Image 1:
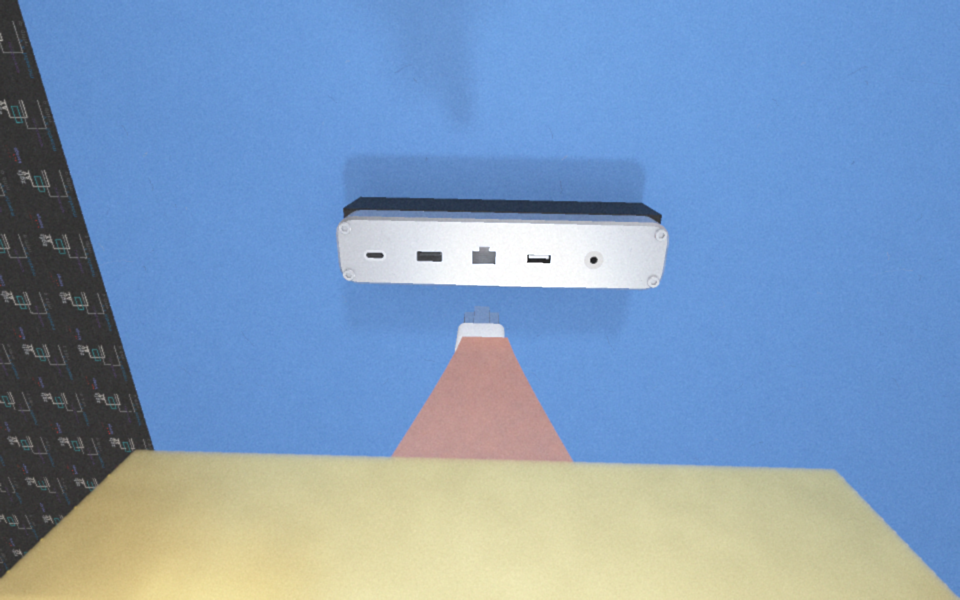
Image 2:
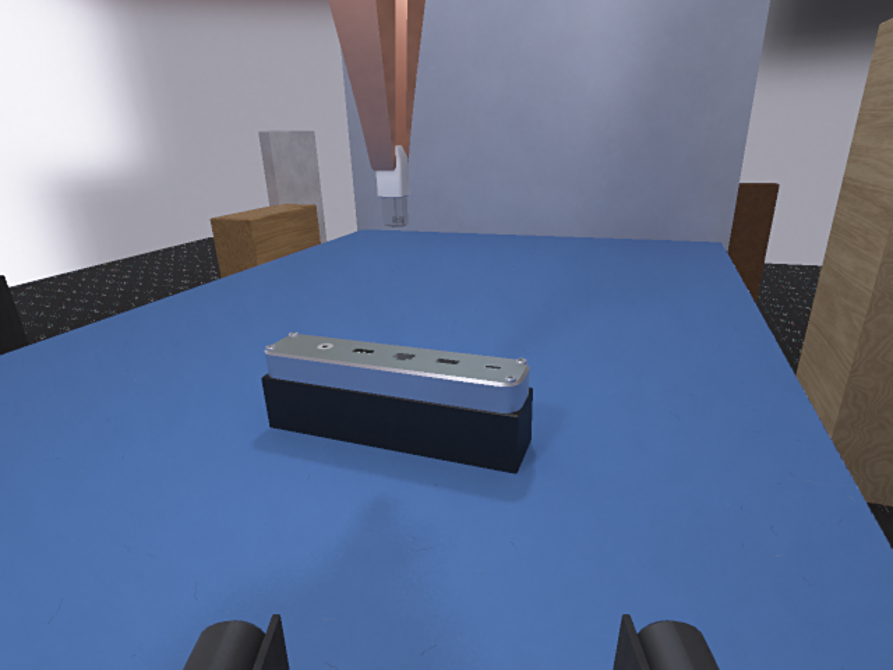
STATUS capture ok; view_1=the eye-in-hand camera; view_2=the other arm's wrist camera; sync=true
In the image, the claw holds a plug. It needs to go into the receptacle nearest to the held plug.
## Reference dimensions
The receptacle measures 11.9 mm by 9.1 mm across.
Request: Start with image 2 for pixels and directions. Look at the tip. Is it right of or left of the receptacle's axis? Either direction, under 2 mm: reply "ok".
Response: ok

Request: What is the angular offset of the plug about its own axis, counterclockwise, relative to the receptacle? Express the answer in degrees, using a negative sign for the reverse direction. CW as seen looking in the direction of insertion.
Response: 0

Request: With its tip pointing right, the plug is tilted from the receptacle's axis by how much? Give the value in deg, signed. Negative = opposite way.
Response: 0

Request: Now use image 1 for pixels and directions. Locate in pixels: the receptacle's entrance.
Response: [484, 257]

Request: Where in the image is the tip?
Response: [481, 320]

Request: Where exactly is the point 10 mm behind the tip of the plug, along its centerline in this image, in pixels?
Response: [481, 333]

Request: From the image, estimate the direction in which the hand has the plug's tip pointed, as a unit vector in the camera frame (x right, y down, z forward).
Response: [0.02, -0.37, 0.93]

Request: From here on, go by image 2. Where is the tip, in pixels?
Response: [395, 225]

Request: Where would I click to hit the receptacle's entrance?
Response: [404, 356]

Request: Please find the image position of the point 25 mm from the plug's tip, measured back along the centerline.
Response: [392, 176]

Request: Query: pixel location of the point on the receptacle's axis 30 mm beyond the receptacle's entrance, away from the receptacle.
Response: [401, 307]

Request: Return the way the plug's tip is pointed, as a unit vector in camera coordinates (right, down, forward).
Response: [0.02, 0.93, 0.37]

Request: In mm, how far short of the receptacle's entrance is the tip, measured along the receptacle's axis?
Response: 75.5 mm

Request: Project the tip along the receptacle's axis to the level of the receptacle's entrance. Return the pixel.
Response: [404, 356]

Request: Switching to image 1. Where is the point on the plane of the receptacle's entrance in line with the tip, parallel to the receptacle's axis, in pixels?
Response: [484, 257]
